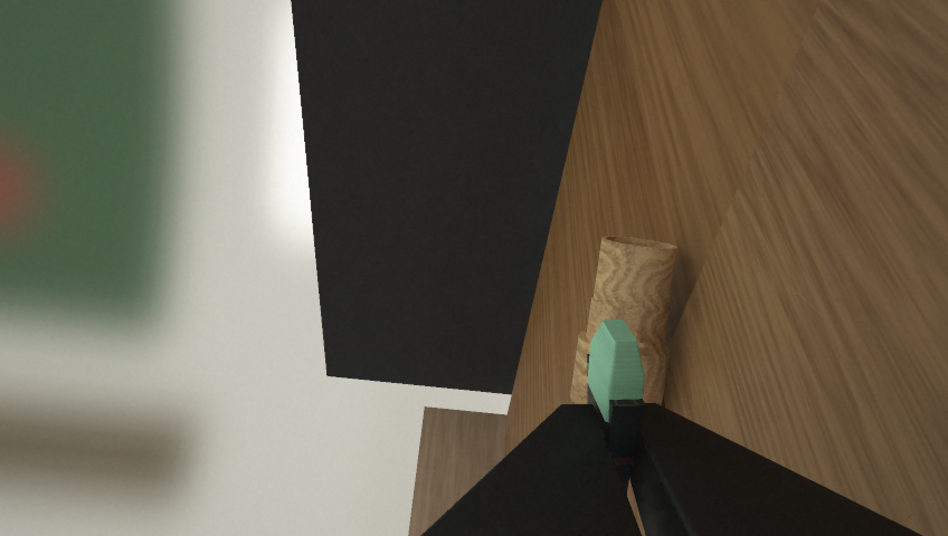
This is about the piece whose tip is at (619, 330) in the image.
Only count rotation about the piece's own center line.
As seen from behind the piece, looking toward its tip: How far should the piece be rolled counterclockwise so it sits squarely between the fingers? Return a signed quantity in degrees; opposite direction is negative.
5
